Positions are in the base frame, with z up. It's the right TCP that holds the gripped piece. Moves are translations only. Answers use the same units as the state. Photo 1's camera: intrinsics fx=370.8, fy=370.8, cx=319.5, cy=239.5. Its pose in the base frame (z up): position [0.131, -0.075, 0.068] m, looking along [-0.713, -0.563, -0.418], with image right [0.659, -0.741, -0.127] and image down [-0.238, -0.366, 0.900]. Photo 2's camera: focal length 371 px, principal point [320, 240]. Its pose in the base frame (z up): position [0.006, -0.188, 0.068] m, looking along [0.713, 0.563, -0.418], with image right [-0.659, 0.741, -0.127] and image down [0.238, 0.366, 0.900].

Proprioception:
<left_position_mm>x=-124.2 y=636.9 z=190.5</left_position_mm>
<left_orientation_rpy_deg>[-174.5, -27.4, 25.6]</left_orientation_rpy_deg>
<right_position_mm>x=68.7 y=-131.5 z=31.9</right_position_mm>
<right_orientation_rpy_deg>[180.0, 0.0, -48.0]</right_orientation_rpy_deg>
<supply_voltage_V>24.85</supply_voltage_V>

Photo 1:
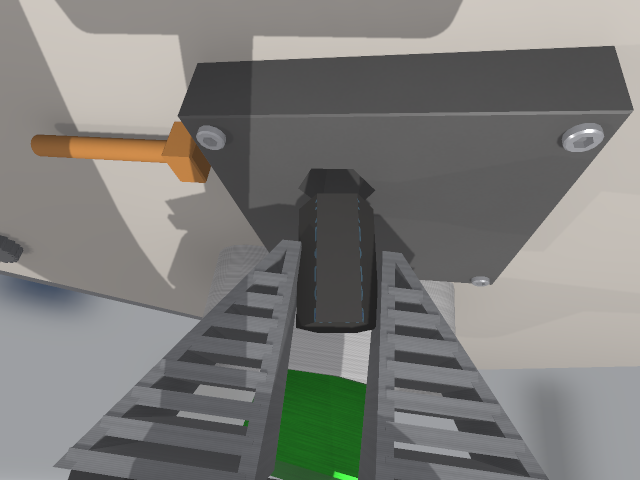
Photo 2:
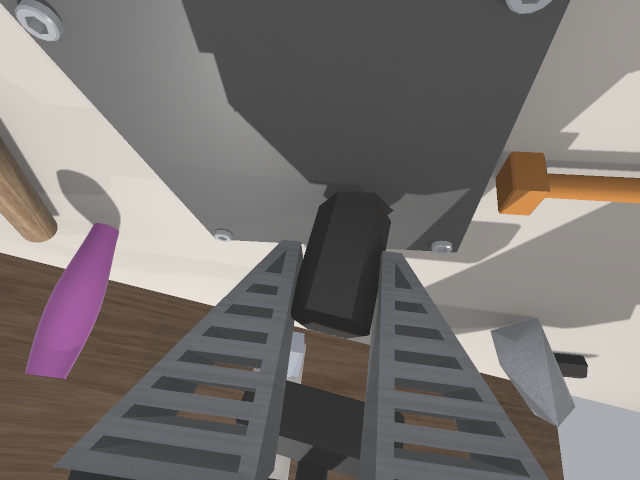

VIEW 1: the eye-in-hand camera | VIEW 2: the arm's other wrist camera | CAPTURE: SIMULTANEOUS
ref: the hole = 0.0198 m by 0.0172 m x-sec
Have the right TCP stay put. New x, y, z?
x=68.7 y=-131.5 z=31.9
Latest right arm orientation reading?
[180.0, 0.0, -48.0]
